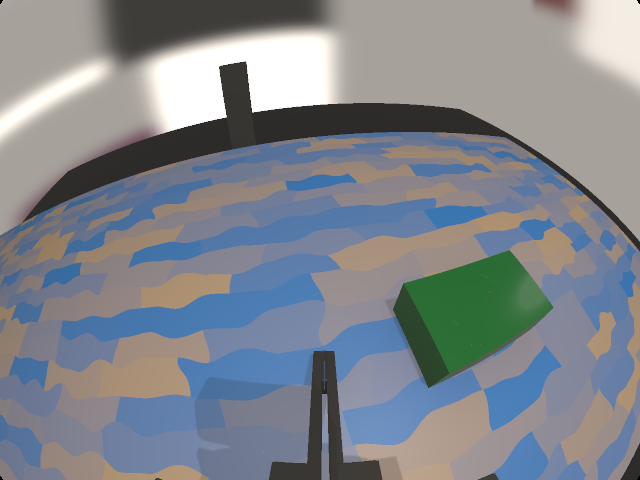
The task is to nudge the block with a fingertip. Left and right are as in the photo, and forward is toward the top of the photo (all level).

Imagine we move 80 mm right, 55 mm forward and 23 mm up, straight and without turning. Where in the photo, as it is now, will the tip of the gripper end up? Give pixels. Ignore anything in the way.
(442, 255)

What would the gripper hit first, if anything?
The block

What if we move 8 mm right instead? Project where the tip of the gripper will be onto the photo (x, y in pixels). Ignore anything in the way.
(337, 357)
